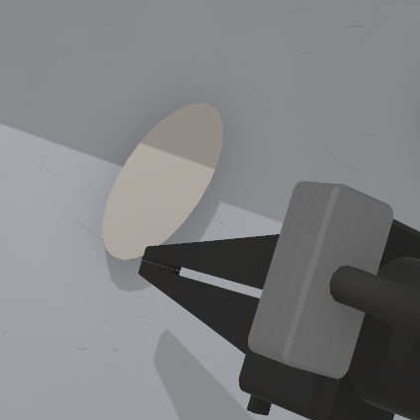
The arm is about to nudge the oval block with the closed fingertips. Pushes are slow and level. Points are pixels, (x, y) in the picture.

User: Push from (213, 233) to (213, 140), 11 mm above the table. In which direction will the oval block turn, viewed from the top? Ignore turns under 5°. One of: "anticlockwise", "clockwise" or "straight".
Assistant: anticlockwise
